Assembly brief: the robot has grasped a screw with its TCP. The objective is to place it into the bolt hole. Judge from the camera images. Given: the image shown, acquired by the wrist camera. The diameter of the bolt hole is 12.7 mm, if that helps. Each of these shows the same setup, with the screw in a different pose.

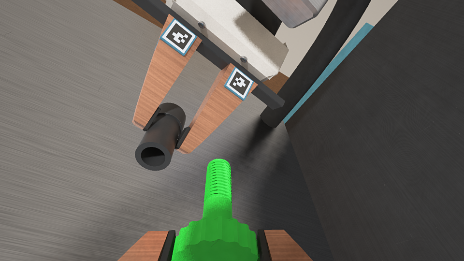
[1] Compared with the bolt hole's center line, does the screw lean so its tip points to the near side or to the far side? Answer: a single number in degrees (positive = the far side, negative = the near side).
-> 0
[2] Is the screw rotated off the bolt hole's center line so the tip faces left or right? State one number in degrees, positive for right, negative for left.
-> 0
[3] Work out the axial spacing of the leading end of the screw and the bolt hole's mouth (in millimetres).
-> 9 mm

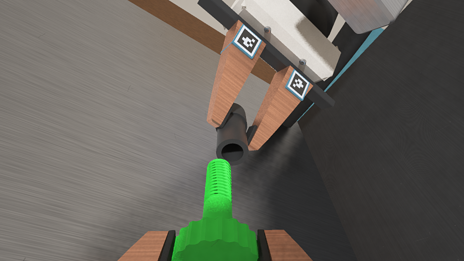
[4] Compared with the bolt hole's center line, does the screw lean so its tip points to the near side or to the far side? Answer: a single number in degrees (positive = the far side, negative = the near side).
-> 0
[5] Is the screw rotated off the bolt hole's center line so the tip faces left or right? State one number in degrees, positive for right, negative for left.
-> 0
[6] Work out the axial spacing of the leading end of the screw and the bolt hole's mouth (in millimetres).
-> 18 mm

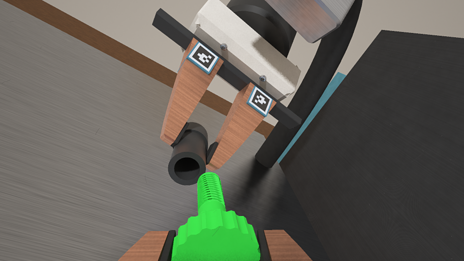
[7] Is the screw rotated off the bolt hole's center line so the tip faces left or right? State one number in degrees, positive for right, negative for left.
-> -2
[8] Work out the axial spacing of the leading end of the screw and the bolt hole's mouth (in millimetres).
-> 0 mm

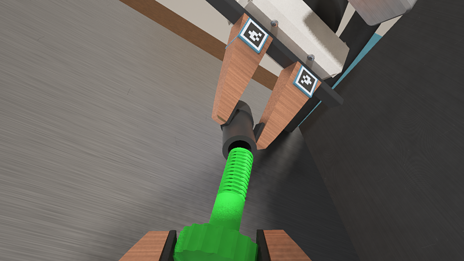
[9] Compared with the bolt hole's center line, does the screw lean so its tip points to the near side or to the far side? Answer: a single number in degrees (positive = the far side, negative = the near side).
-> -13
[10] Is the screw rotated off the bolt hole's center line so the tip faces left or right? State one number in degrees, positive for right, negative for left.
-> 15
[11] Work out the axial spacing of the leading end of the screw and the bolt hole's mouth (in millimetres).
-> 13 mm

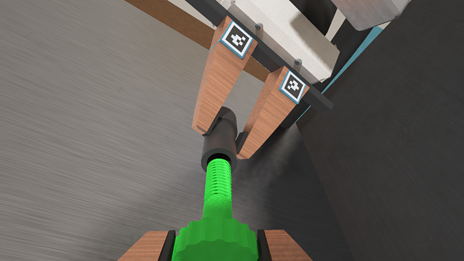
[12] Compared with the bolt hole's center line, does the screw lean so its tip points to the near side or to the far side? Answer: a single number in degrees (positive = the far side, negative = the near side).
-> 0
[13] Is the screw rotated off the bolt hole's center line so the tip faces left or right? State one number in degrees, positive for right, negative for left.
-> 0
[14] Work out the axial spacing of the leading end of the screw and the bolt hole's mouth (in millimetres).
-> 4 mm

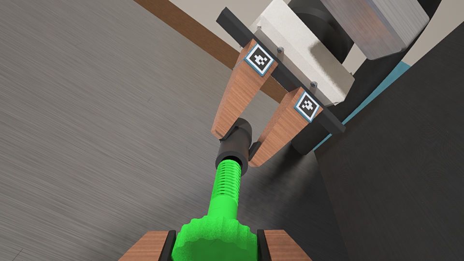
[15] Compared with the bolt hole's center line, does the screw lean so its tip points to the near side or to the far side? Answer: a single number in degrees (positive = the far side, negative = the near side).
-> -4
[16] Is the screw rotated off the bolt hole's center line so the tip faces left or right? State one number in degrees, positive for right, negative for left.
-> -1
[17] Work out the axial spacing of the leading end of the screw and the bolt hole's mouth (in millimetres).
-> 14 mm

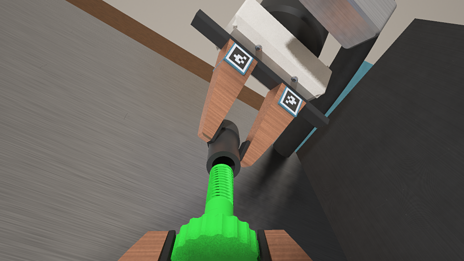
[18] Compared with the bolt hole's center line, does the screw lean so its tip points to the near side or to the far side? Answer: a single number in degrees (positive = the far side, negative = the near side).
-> -3
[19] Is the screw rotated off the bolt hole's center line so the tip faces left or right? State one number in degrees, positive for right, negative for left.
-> 2
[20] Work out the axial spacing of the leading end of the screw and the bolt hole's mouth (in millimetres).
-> 9 mm

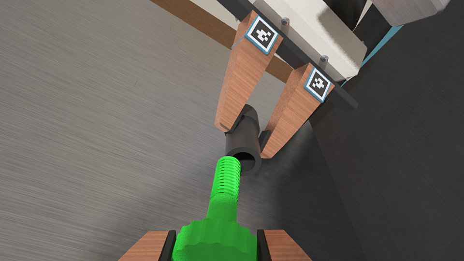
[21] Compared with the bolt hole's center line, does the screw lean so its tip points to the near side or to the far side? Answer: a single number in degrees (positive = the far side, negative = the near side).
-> -1
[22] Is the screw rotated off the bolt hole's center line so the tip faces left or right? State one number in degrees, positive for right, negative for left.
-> 4
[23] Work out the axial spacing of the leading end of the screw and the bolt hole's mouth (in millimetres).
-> 2 mm
